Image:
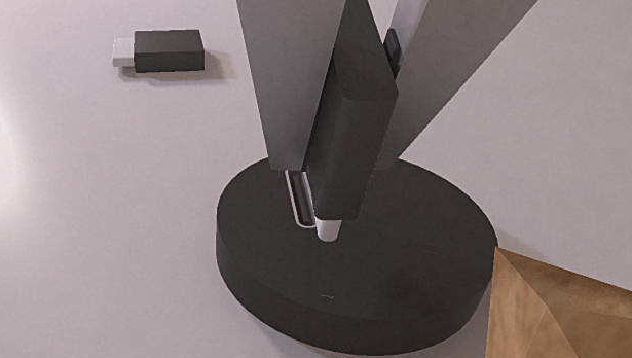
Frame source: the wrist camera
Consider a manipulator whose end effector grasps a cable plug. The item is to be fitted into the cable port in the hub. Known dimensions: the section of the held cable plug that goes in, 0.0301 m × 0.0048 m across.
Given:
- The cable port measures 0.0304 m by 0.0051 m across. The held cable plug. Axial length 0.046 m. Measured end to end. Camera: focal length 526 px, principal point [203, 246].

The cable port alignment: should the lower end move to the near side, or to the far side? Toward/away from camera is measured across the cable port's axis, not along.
far side
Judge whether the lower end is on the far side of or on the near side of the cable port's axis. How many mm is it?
16.6 mm to the near side
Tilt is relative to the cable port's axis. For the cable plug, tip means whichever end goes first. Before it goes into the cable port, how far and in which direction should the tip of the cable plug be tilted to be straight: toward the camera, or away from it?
14° toward the camera
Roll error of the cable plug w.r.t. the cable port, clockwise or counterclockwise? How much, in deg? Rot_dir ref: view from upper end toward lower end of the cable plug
0°
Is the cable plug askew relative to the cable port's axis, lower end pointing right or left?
left
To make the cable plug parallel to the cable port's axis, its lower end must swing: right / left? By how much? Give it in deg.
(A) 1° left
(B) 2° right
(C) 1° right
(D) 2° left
B
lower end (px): [320, 195]
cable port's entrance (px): [301, 195]
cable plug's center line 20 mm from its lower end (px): [333, 140]
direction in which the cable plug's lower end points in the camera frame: [0.03, 0.57, 0.82]
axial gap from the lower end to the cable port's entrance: 12.2 mm
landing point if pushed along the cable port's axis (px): [314, 231]
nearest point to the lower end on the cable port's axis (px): [306, 161]
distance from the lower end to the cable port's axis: 17.5 mm
